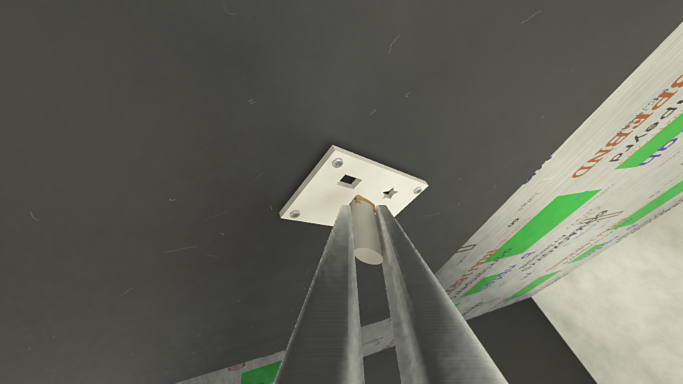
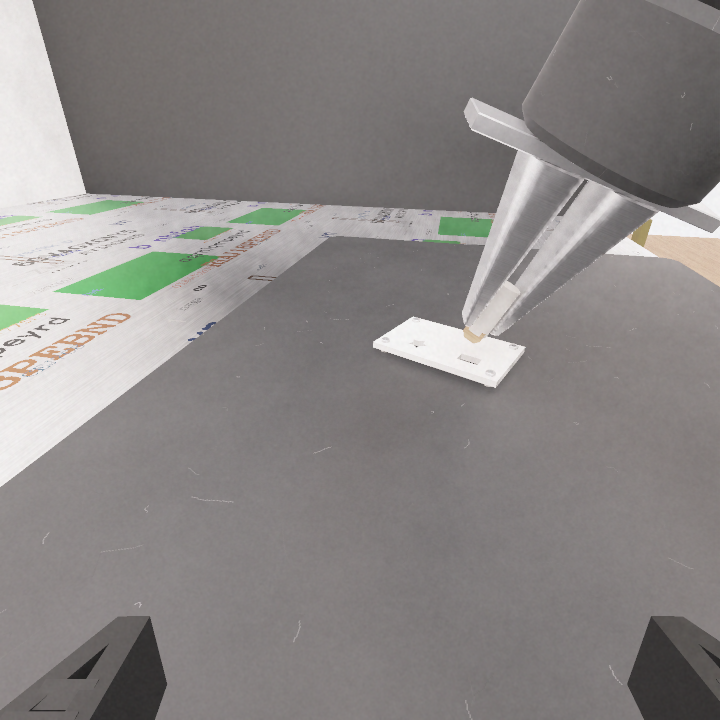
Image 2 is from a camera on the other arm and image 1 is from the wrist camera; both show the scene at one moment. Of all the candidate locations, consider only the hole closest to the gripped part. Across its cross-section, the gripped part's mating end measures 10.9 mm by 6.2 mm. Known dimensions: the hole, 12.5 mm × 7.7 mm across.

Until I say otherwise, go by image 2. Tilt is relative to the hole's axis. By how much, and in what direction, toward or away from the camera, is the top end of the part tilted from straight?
10.6° toward the camera
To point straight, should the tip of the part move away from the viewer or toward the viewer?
toward
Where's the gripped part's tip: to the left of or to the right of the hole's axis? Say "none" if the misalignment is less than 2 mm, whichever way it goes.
none
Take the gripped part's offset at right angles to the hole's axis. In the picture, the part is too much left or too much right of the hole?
Too much left
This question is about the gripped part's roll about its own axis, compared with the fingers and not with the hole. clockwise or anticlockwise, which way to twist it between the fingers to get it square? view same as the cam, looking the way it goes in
anticlockwise
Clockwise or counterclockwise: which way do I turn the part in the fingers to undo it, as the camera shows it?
counterclockwise
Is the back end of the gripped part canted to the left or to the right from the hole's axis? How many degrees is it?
Right, 22.7°
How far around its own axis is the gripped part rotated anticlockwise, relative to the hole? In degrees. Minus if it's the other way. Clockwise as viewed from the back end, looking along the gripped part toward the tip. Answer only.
3.5
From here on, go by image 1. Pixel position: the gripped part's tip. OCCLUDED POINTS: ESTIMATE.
(361, 199)
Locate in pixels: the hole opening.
(349, 182)
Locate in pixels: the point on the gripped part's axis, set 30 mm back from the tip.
(366, 241)
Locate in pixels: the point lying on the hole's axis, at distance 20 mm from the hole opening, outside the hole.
(364, 211)
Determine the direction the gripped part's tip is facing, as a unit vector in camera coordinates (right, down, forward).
[-0.02, -0.56, 0.83]
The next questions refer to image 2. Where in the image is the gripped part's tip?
(469, 338)
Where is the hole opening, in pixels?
(469, 359)
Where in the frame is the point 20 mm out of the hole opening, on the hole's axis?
(474, 327)
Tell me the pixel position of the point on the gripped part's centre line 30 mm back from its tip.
(499, 298)
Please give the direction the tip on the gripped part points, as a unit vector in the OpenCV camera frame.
[-0.33, 0.66, 0.67]
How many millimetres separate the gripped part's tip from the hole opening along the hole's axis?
12.8 mm
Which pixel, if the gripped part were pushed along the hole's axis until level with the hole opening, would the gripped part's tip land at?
(466, 359)
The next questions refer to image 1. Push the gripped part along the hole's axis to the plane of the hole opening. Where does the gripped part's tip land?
(352, 181)
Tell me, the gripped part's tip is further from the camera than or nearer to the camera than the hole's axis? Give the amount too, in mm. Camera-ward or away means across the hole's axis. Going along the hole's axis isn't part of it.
Further, 0.6 mm
